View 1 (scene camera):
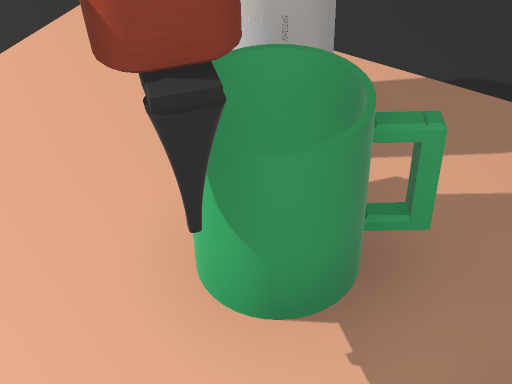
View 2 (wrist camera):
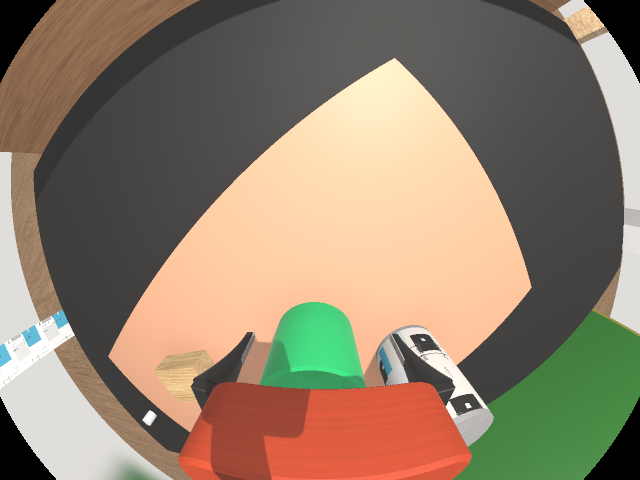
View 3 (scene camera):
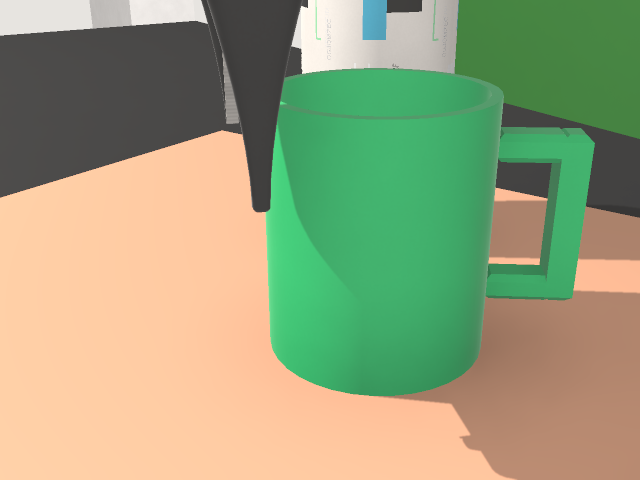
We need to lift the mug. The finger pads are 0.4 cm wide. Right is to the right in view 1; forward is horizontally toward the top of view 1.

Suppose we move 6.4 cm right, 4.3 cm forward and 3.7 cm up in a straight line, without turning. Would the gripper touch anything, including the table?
Yes.
